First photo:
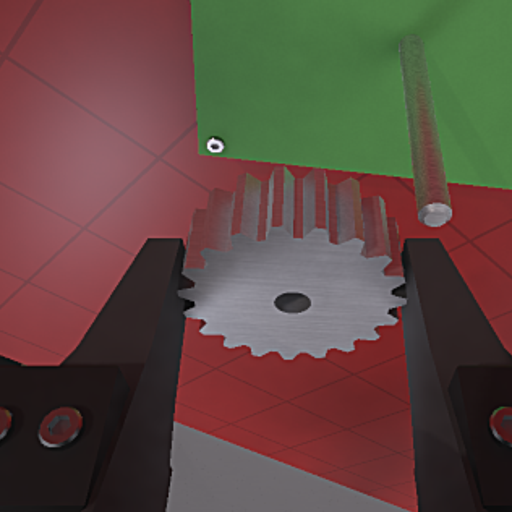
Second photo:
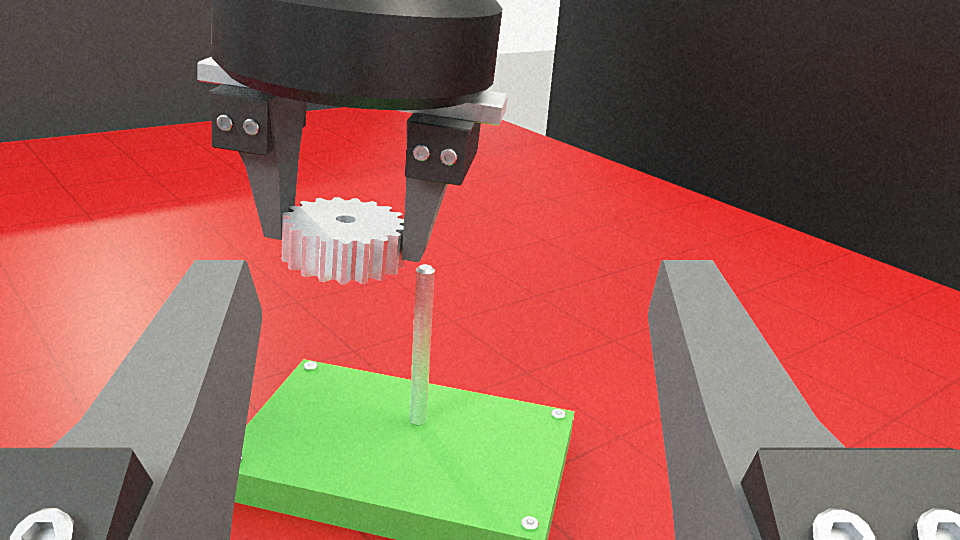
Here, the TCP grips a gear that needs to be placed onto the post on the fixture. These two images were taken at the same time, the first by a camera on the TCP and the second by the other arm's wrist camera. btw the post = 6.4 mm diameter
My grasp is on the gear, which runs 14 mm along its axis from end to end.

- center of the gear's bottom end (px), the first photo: (293, 244)
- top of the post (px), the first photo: (435, 219)
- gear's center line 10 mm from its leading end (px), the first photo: (293, 286)
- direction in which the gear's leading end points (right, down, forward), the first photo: [0.00, -0.75, 0.66]
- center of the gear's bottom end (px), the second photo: (343, 257)
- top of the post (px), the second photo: (425, 267)
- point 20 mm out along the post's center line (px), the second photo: (428, 211)
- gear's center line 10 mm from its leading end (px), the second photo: (345, 229)
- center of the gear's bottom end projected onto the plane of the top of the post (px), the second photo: (343, 264)
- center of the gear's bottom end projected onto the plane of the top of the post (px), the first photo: (294, 234)

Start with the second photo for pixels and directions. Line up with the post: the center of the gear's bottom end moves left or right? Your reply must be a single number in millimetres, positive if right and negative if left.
27.2

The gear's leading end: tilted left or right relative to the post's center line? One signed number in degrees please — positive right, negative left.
-3

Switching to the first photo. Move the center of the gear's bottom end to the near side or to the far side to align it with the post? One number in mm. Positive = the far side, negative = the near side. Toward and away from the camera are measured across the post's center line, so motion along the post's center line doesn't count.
-3.2

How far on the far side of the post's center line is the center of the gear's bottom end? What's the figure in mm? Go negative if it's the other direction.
3.2

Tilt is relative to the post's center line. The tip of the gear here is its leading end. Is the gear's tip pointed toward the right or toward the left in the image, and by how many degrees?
Toward the left, 3°
